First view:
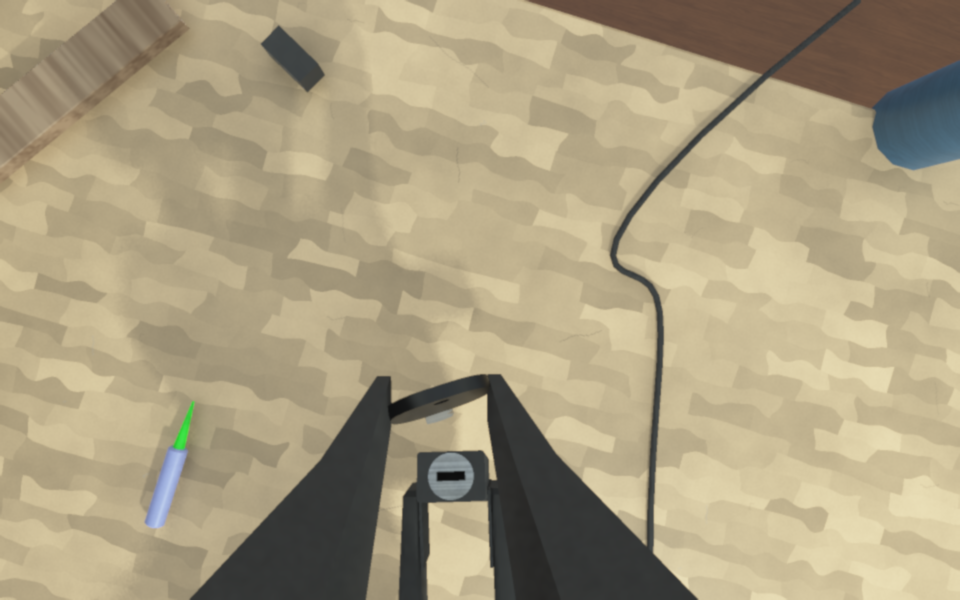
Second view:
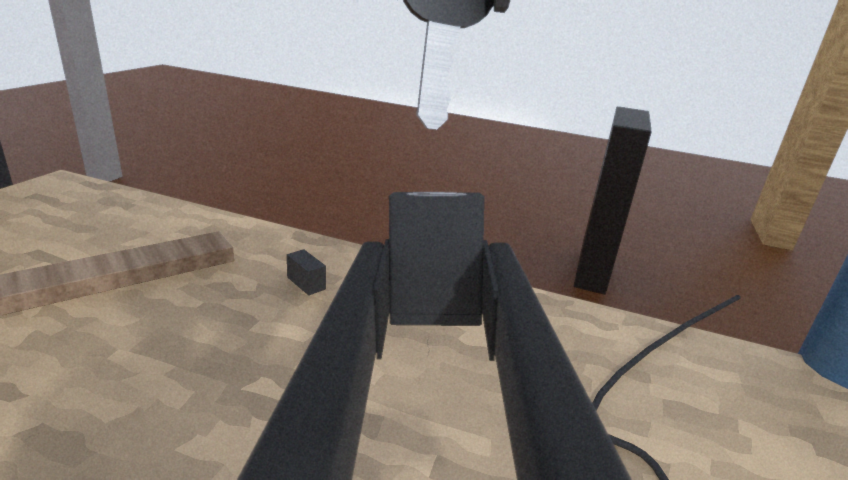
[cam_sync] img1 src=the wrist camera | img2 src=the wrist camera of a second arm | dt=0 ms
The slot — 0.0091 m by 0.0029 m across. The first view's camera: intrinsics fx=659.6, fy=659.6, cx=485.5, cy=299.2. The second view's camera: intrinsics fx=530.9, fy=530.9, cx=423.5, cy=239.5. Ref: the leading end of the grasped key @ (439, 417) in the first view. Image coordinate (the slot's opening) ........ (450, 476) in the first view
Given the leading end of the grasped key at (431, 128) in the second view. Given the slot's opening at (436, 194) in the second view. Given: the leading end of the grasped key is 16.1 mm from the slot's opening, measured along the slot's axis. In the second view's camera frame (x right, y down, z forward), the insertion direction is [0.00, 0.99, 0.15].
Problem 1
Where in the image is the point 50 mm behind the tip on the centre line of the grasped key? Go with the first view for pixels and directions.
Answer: (439, 393)

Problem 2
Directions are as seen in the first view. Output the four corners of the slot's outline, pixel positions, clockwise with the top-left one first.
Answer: (436, 471), (465, 470), (465, 480), (436, 481)

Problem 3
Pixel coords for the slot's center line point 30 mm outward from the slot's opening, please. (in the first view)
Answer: (439, 471)

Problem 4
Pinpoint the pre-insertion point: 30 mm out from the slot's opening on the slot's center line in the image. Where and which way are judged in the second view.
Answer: (437, 62)

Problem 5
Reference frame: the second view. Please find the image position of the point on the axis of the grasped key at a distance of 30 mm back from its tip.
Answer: (445, 8)

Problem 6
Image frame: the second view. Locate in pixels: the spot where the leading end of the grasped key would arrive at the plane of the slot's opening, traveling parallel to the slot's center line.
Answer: (430, 190)

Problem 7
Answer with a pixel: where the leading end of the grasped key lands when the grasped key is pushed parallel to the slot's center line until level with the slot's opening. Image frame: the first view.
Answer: (445, 423)

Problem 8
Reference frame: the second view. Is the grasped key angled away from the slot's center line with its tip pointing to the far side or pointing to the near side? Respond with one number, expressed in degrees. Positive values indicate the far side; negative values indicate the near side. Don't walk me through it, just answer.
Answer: 1

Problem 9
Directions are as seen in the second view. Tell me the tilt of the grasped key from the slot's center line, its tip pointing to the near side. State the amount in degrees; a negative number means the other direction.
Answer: -1

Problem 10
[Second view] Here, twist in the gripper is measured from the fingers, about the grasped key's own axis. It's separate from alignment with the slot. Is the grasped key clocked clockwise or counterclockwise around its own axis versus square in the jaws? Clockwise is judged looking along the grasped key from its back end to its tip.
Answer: Counterclockwise

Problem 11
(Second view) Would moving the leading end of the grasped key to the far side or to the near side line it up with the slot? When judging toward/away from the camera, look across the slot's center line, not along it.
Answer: Near side

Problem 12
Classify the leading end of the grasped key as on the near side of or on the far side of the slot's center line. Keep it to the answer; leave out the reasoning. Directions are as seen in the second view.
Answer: Far side

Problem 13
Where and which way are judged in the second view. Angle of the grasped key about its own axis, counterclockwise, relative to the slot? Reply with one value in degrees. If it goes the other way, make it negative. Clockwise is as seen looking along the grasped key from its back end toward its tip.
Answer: 17

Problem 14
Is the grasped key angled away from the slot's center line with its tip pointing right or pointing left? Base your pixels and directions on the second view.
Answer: Left

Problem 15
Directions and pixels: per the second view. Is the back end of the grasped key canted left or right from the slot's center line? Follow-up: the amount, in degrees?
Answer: Right, 7°

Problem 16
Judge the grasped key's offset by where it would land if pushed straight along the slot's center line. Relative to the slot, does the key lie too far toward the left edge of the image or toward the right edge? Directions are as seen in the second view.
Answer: It lies too far toward the left edge.

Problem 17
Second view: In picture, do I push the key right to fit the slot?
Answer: Yes
